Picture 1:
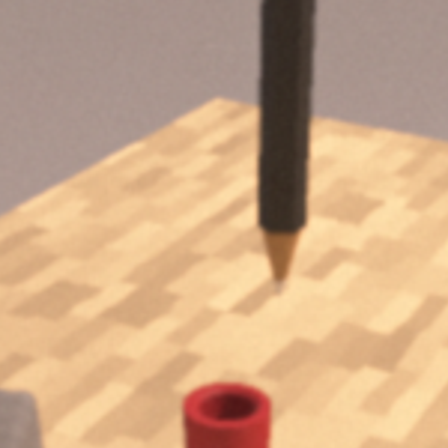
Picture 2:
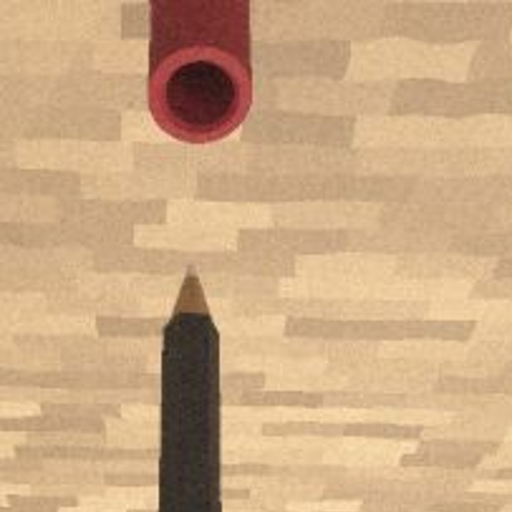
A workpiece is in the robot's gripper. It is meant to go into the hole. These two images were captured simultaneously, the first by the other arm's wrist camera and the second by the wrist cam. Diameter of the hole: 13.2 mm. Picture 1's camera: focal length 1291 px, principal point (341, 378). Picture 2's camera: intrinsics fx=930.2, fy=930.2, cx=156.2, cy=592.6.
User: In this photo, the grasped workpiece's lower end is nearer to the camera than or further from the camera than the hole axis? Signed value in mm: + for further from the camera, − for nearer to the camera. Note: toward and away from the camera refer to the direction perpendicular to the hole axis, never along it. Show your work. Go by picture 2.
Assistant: Picture 2: leading end at (191, 265), hole at (199, 97)
Picture 1: leading end at (279, 295), hole at (227, 403)
Let g be the gap along the axis, d the offset away from picture 2's camera, and s the offset to the right in picture 2
s ≈ -1.5 mm
In picture 2 it looks 27.8 mm out along the axis: 0.58 g + 0.81 d + 0.01 s = 27.8
In picture 1 it looks 22.6 mm out along the axis: 0.86 g - 0.22 d + 0.46 s = 22.6
Solving: g = 30.3 mm, d = 12.6 mm
Answer: 12.6
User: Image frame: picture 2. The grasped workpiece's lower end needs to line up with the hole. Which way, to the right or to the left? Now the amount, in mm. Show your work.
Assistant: Leading end at (191, 265), hole at (199, 97)
Gap along the axis ≈ 30.4 mm
Pushed straight in, it lands at (192, 154)
Its miss has a component of 7.5 px to the left
Scale that way ≈ 5.1 px/mm
Offset = 7.5 / 5.1 = 1.5 mm
Answer: right, 1.5 mm
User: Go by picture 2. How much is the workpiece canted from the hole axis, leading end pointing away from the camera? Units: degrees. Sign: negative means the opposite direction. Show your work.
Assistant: Leading end at (191, 265)
30 mm back along its center line: (190, 393)
If it were straight, that would be at (190, 393)
The difference has a component of 0.0 px nearer to the camera
At about 3.67 px/mm, that's 0.0 / 3.67 = 0.0 mm
Its tail end leans asin(0.0 / 30) = 0° that way
Answer: 0
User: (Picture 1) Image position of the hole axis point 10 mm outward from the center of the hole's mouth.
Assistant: (227, 364)
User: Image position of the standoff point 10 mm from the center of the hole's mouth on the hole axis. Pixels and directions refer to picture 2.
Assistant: (199, 133)
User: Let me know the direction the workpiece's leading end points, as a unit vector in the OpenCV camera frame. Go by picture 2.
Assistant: [0.02, -0.90, 0.44]
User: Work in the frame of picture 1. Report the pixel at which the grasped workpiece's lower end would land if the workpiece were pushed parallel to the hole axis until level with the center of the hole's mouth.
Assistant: (275, 419)
